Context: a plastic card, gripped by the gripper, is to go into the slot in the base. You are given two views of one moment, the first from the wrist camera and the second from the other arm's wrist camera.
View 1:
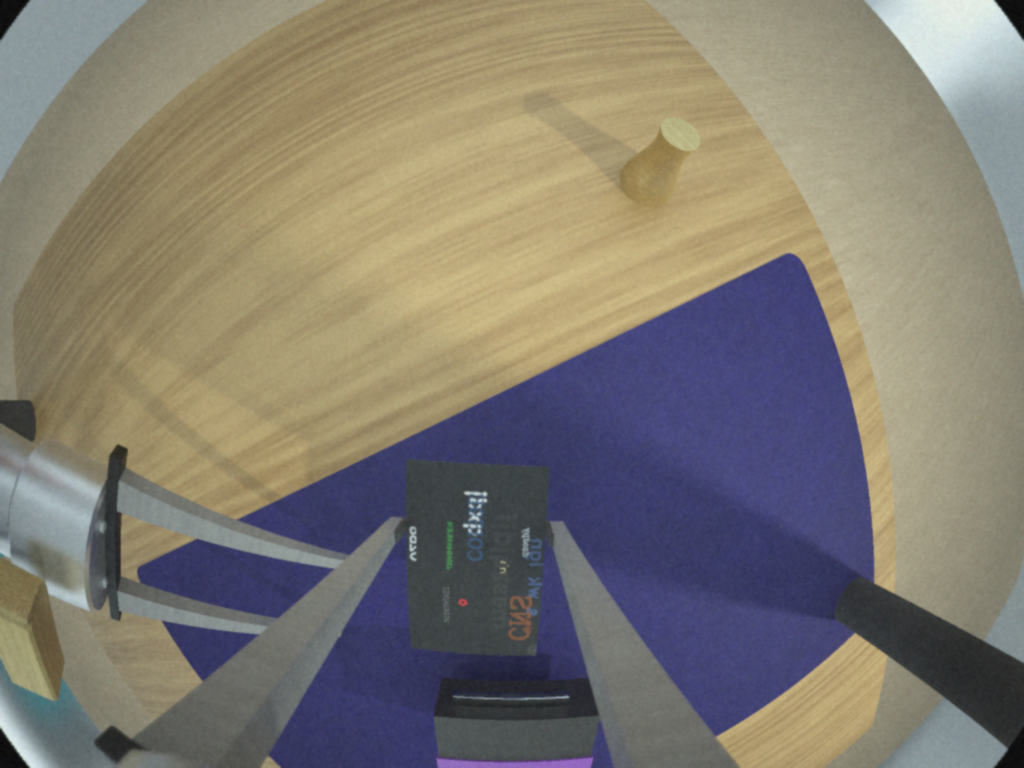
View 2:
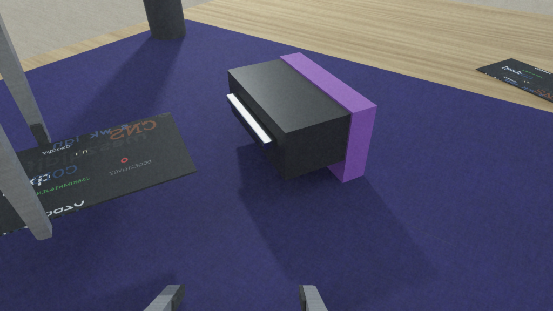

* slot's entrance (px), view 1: (511, 695)
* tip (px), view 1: (472, 653)
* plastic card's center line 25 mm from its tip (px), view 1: (473, 607)
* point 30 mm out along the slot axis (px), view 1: (512, 654)
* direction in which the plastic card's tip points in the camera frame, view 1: [-0.04, 1.00, -0.05]
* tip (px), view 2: (182, 138)
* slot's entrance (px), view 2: (243, 120)
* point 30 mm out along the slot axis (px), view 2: (192, 133)
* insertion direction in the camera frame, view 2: [0.89, -0.28, 0.35]
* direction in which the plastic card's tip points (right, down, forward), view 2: [0.90, -0.30, 0.31]
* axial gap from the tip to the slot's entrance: 38.5 mm
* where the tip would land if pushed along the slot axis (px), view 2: (255, 118)
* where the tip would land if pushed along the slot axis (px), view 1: (474, 709)

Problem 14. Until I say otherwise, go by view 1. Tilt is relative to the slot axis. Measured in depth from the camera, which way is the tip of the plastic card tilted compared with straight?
Toward the camera

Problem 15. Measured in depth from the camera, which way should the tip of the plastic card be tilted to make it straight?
Away from the camera

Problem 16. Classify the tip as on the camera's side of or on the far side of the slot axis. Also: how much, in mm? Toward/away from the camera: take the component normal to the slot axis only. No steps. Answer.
camera's side, 10.5 mm

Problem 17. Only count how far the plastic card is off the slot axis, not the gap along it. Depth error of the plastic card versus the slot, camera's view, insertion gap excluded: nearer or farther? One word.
nearer

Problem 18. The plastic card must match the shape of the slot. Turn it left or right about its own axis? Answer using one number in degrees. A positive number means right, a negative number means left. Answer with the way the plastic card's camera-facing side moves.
0

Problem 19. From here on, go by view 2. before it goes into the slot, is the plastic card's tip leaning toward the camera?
yes

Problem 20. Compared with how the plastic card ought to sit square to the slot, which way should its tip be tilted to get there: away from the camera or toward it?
Away from the camera
